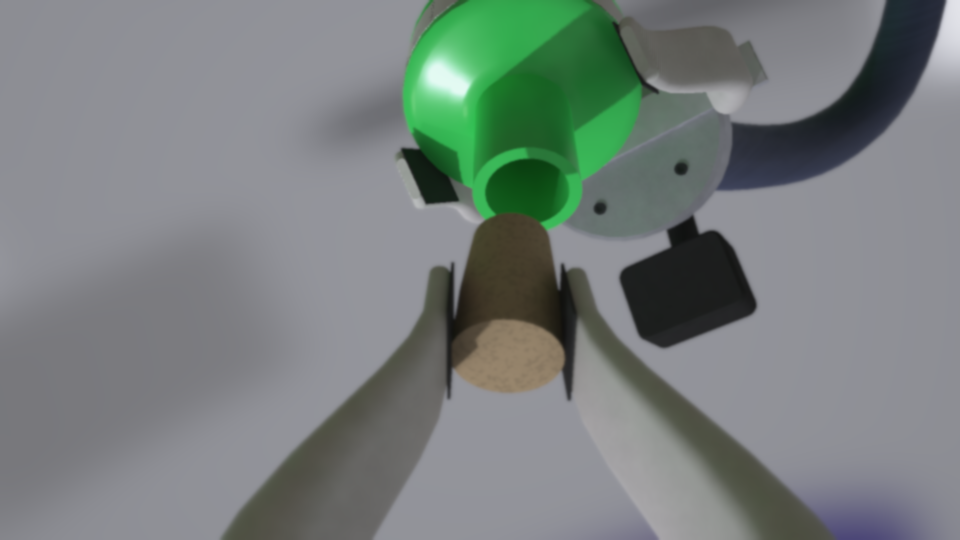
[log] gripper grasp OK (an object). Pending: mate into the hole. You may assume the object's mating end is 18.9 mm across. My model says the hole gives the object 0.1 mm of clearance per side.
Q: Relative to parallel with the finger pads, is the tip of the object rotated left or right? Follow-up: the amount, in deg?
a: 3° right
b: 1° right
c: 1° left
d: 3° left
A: a
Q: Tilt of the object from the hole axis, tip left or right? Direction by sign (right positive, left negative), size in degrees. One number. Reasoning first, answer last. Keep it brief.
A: Tip at [511, 242]
20 mm back along its center line: [508, 315]
If it were straight, that would be at [513, 316]
The difference has a component of 5.4 px left
At about 5.46 px/mm, that's 5.4 / 5.46 = 1.0 mm
Its rear end leans asin(1.0 / 20) = 3° that way, so its tip points right
Final answer: 3
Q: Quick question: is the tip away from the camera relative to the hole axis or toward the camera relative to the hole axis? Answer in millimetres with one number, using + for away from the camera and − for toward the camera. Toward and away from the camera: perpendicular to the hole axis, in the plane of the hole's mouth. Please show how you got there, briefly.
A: Tip at [511, 242], hole at [527, 192]
Gap along the axis ≈ 21.3 mm
Pushed straight in, it lands at [508, 177]
Its miss has a component of 15.9 px toward the camera
Scale that way ≈ 3.53 px/mm
Offset = 15.9 / 3.53 = 4.5 mm
Final answer: -4.5
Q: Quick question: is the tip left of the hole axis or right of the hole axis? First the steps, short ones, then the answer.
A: Tip at [511, 242], hole at [527, 192]
Gap along the axis ≈ 21.3 mm
Pushed straight in, it lands at [508, 177]
Its miss has a component of 17.5 px left
Scale that way ≈ 4.46 px/mm
Offset = 17.5 / 4.46 = 3.9 mm
Final answer: left
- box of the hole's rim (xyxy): [485, 158, 569, 224]
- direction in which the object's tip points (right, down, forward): [0.06, -0.70, 0.71]
